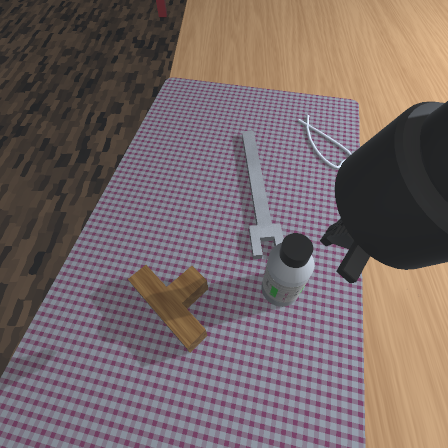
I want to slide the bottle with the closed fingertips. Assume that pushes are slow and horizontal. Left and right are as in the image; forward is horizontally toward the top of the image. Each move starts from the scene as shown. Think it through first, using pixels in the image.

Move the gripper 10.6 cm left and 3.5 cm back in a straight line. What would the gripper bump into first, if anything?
Path of the gripper's tip: (327, 236) to (187, 280)
Height above the table: 14.2 cm to 14.2 cm
Nothing is in the way.
Answer: Nothing

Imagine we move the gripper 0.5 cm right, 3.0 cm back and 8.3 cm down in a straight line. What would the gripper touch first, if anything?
Path of the gripper's tip: (327, 236) to (314, 307)
Height above the table: 14.2 cm to 5.9 cm
Nothing is in the way.
Answer: Nothing

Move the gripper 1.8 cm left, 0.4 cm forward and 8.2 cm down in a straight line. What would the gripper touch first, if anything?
Path of the gripper's tip: (327, 236) to (286, 273)
Height above the table: 14.2 cm to 6.0 cm
After 3.7 cm, a finger hits the bottle at (312, 251).
Answer: The bottle

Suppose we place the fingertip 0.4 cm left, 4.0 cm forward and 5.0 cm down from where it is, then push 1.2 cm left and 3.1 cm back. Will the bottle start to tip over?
Center of mass: (286, 272)
Path: (302, 225) to (294, 254)
The push is 9.3 cm up, and the edge of the base is 2.2 cm past the center of mass.
Tipping takes table friction over about 0.2, and most tables have more.
Answer: Yes

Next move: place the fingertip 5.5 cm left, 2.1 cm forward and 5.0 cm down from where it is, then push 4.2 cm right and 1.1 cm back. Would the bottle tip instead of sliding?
Center of mass: (286, 272)
Path: (250, 243) to (296, 253)
The push is 9.3 cm up, and the edge of the base is 2.2 cm past the center of mass.
Tipping takes table friction over about 0.2, and most tables have more.
Answer: Yes
